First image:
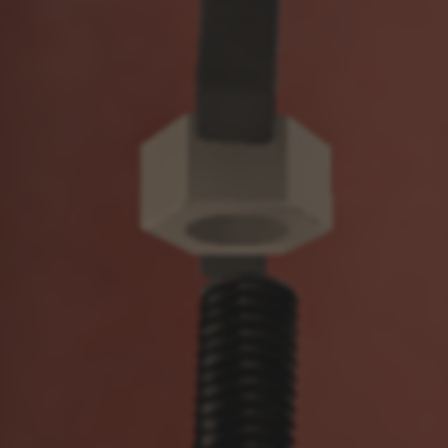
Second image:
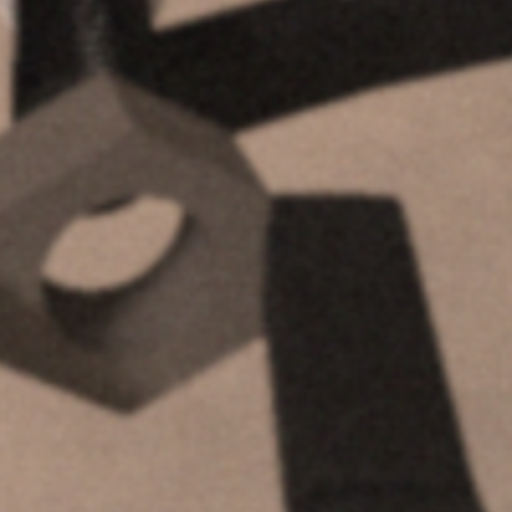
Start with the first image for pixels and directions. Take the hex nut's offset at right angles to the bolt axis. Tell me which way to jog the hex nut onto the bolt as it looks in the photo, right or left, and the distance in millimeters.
Right, 1.7 millimeters
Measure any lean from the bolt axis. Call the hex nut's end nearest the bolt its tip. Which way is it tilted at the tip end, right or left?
right
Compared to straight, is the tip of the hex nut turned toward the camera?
No
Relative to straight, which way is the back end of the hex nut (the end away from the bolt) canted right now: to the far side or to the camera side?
Camera side
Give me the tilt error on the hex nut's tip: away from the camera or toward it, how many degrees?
Away from the camera, 11°
